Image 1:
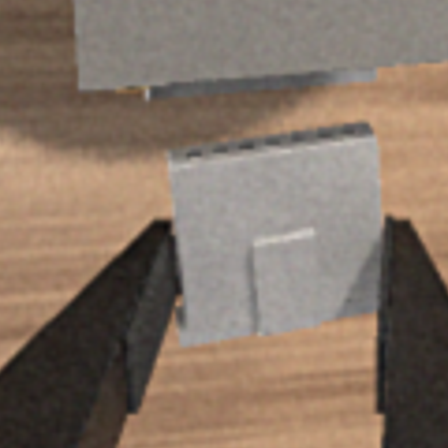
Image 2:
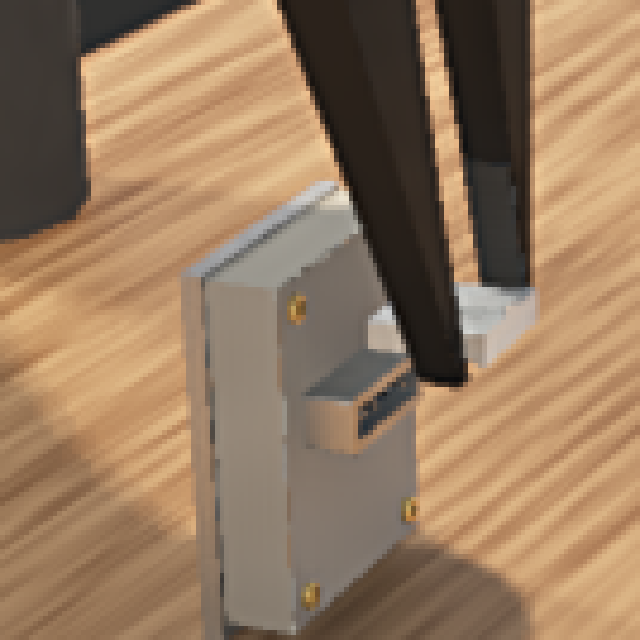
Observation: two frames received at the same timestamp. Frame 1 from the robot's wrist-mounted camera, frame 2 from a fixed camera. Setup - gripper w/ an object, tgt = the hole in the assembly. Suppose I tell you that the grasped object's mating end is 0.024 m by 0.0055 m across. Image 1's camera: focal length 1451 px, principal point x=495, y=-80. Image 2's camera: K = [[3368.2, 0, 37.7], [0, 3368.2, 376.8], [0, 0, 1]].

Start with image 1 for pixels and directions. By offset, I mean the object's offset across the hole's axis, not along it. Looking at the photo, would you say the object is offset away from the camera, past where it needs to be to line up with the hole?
No
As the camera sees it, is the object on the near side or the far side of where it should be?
the near side
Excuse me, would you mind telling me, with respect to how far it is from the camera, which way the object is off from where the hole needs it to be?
Too near the camera
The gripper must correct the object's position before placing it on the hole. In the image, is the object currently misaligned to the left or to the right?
To the right
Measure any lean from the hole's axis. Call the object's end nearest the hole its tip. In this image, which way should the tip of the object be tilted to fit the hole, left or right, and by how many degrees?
Right, 2.8 degrees
